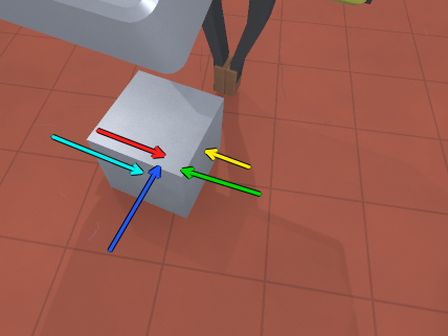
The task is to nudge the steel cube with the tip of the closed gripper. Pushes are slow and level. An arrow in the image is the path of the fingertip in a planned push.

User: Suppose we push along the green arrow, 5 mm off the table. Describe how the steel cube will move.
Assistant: It slides along with almost no turn.
